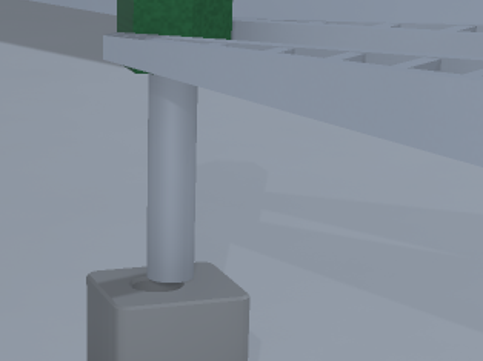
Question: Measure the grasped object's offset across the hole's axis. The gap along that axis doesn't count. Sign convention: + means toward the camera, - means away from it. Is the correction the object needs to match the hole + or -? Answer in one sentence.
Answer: The correction is +.
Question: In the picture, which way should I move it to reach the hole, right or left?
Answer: left
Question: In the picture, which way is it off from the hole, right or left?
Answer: right
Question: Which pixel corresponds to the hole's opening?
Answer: [156, 283]
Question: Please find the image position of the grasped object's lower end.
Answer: [170, 275]
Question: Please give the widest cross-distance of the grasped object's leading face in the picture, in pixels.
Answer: 47 px
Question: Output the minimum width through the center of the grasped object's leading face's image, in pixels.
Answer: 14 px
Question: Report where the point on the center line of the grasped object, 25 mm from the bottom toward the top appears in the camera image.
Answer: [171, 159]
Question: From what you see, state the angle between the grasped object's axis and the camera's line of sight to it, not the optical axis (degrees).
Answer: 72.8 degrees
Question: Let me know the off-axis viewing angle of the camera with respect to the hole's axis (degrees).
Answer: 72.6 degrees
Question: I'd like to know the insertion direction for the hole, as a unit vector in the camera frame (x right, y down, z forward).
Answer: [0.01, 0.93, 0.36]
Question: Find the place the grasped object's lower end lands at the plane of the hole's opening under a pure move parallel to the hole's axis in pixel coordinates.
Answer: [170, 276]
